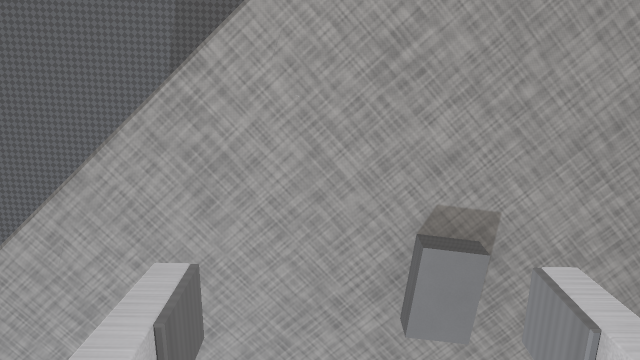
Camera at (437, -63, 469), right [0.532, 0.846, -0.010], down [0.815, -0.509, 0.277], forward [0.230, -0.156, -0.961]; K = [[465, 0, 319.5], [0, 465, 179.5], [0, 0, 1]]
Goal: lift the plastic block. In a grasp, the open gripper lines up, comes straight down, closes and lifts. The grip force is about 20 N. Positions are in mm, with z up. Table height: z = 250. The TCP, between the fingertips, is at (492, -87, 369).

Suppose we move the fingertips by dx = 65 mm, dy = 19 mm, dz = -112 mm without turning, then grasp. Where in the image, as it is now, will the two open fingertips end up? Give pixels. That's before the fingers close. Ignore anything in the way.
(366, 264) and (523, 265)

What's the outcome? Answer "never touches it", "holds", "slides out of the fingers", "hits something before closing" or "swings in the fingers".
holds

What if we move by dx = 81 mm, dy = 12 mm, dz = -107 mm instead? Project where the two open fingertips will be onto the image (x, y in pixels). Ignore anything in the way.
(372, 298) and (528, 299)

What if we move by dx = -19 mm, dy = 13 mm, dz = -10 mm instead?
(209, 197) and (525, 200)

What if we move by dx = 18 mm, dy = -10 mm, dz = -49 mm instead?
(244, 281) and (464, 283)

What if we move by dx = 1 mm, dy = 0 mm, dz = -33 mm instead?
(231, 247) and (483, 250)

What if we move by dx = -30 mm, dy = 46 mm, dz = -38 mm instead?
(304, 78) and (574, 81)

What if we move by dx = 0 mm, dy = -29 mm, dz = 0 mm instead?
(109, 355) and (420, 359)
